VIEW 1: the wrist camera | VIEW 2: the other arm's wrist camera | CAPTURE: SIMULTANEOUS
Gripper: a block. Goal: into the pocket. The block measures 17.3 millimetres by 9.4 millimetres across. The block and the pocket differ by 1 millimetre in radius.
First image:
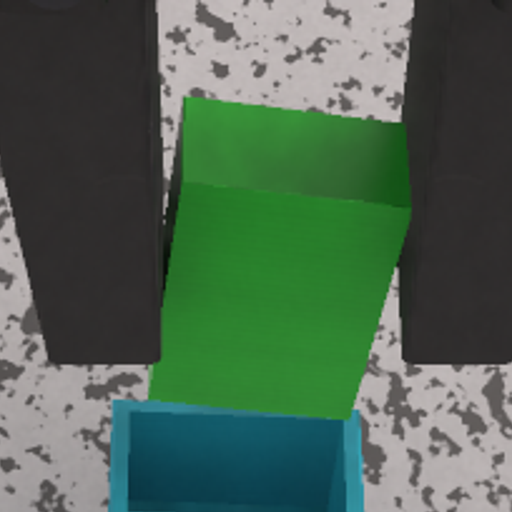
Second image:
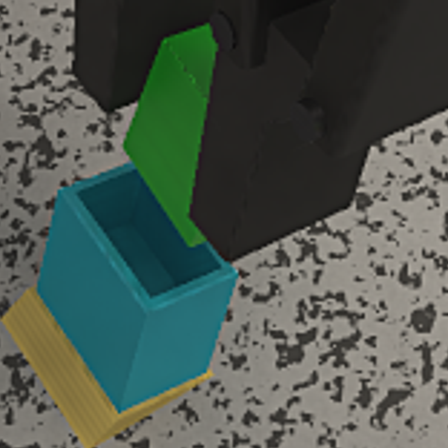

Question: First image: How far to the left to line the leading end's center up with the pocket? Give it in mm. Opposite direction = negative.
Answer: 0.1
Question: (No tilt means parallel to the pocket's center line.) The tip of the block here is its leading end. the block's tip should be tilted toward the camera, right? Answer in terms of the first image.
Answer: no
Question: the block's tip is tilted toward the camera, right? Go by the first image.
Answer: yes
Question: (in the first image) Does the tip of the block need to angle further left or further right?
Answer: Further right
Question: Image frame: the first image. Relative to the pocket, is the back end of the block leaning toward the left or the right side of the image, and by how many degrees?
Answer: Toward the right side, 5 degrees
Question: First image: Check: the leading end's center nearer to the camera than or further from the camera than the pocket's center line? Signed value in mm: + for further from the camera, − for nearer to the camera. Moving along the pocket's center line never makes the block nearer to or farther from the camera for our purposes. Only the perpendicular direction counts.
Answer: 3.8
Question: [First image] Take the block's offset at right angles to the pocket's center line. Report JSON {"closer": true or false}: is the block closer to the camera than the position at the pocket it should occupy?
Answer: {"closer": false}
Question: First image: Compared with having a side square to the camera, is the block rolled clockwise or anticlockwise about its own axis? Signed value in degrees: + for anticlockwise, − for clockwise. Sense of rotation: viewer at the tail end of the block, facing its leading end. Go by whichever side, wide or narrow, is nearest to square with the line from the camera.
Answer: 10
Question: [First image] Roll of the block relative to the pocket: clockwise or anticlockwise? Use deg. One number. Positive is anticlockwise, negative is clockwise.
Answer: 0
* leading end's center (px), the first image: (248, 370)
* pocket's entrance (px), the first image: (237, 464)
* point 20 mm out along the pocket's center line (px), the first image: (254, 297)
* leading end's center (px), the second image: (184, 185)
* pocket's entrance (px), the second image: (148, 229)
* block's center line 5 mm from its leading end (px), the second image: (193, 163)
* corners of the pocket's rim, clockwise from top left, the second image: (74, 192), (145, 164), (222, 267), (151, 298)
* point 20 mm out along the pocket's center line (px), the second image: (174, 131)
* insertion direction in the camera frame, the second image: [-0.19, 0.73, 0.65]
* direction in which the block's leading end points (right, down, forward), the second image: [-0.26, 0.68, 0.68]
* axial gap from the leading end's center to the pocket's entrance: 7.8 mm
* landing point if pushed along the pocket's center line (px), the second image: (173, 222)
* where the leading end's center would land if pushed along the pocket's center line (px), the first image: (242, 431)
